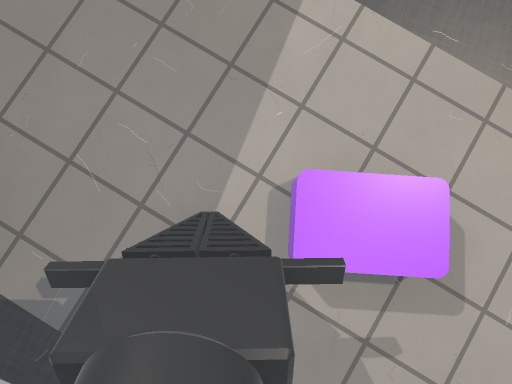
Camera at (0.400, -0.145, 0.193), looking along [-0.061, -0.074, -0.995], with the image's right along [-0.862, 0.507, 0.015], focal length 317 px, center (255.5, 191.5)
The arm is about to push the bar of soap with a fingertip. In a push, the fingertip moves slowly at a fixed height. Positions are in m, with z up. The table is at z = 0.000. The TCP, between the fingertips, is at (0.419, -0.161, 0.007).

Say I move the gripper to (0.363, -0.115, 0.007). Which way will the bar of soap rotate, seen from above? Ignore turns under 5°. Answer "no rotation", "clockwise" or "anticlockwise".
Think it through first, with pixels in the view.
The push goes from (209, 215) to (331, 234).
In the view, it goes mostly right.
The center of mass is at (364, 222).
The push's line passes below the center of mass.
Pushing right, below the center of mass, turns it counterclockwise.
Answer: anticlockwise

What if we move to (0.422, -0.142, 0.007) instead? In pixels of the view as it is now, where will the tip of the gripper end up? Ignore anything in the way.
(220, 245)

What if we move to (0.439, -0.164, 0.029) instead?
(166, 228)
